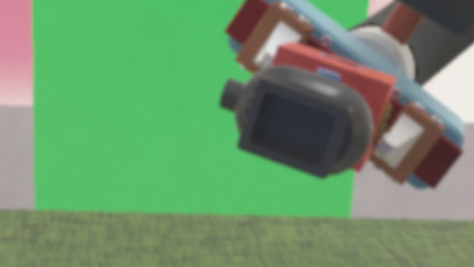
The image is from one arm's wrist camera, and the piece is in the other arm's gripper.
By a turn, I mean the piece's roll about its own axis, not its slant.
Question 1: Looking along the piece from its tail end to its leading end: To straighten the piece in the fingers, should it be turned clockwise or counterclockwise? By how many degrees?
Counterclockwise, 18 deg

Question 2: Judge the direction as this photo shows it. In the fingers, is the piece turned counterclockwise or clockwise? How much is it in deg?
Counterclockwise, 18 deg

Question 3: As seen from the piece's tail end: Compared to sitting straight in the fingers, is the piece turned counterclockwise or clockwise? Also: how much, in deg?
Clockwise, 18 deg

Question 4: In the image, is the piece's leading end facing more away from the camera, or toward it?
Toward
